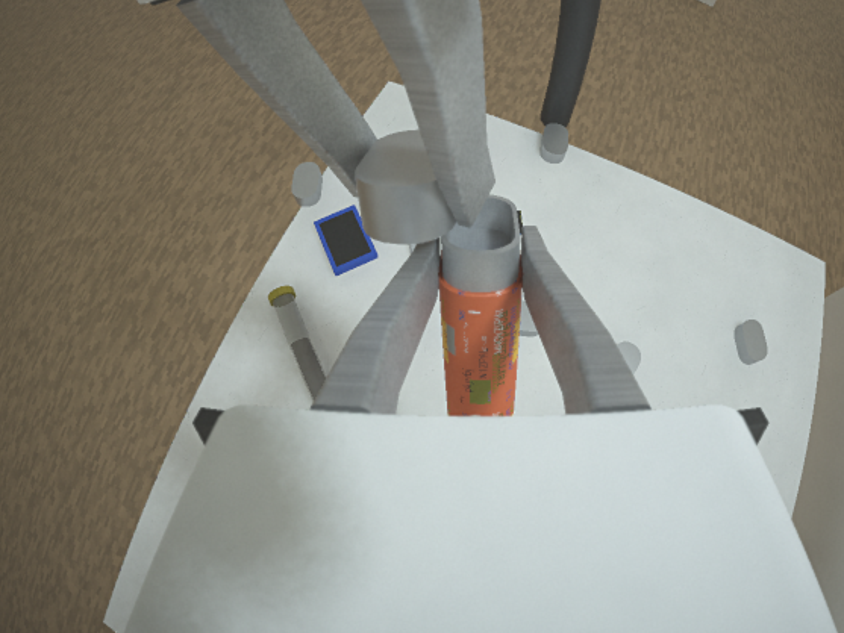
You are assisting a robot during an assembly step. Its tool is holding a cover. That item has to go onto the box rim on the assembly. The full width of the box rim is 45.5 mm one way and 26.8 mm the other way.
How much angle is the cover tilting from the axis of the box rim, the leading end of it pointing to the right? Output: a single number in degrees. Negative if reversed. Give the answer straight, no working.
+1
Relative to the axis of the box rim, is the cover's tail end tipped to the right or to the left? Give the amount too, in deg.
Left, 1°
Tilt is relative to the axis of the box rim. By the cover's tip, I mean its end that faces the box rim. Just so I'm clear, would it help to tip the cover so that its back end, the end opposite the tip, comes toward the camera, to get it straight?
No
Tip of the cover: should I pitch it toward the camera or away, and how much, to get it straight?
Toward, 2°
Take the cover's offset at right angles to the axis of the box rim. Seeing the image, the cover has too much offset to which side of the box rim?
The left
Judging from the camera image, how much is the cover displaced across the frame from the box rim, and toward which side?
23 mm toward the left
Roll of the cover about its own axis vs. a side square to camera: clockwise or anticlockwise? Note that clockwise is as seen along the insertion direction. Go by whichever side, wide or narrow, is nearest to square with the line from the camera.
Clockwise
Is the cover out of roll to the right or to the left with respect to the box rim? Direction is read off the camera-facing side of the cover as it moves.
Left
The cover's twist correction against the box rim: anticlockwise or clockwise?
The twist correction is anticlockwise.
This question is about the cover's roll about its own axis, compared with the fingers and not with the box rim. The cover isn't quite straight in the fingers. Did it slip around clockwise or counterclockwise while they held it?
It slipped around counterclockwise, 25 degrees.
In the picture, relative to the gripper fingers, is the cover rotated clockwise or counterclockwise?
It's rotated counterclockwise.
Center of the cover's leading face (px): (415, 206)
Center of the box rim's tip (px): (480, 221)
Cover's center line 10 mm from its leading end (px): (412, 180)
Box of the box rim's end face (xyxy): [441, 194, 520, 254]
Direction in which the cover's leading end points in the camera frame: [0.01, 0.83, 0.56]
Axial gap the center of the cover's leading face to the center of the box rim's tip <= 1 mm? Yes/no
No
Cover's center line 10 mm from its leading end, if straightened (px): (413, 180)
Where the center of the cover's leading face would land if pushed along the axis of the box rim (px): (416, 221)
